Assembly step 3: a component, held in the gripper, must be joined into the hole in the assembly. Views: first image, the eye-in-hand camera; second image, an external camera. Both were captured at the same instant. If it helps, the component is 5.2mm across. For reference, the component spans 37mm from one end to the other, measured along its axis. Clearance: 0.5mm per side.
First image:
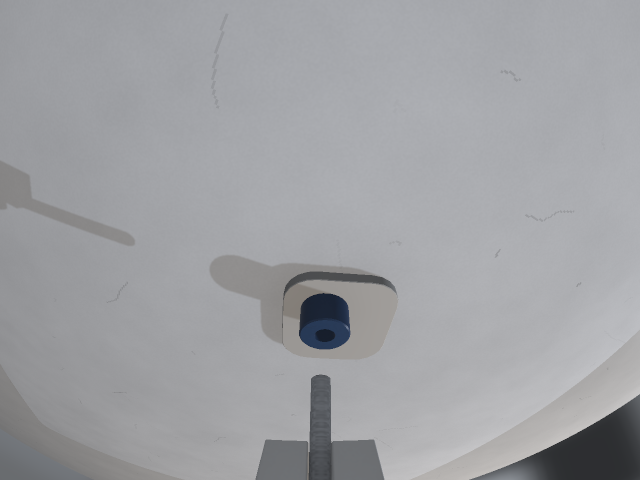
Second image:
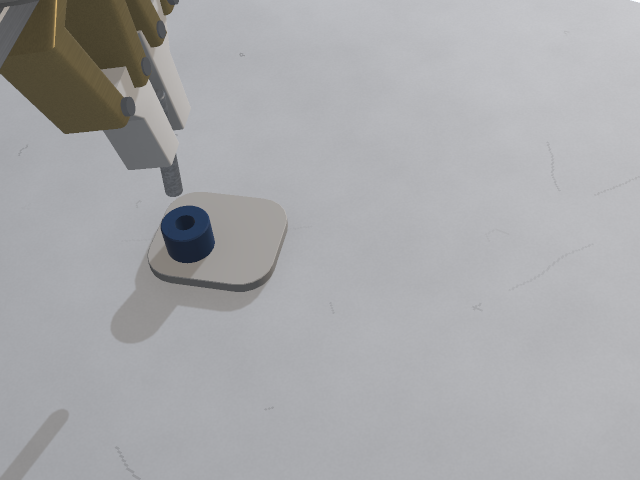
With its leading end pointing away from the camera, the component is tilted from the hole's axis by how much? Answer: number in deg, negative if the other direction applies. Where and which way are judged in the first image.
-4

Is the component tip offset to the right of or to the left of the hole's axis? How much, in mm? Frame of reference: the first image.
Left, 1 mm

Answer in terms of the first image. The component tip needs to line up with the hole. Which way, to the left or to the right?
Right
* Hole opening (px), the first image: (324, 335)
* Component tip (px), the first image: (320, 378)
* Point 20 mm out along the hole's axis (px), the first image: (325, 395)
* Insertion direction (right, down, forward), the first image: [0.01, -0.59, 0.81]
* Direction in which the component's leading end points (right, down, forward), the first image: [0.01, -0.64, 0.77]
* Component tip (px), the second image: (174, 191)
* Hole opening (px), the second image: (184, 222)
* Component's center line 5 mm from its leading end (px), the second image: (171, 179)
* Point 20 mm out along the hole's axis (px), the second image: (171, 176)
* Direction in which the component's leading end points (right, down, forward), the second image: [0.02, 0.65, 0.76]
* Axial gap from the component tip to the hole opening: 15 mm
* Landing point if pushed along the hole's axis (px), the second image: (183, 225)
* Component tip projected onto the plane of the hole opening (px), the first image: (321, 335)

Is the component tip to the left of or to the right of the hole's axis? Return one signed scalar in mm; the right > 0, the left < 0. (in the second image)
-1
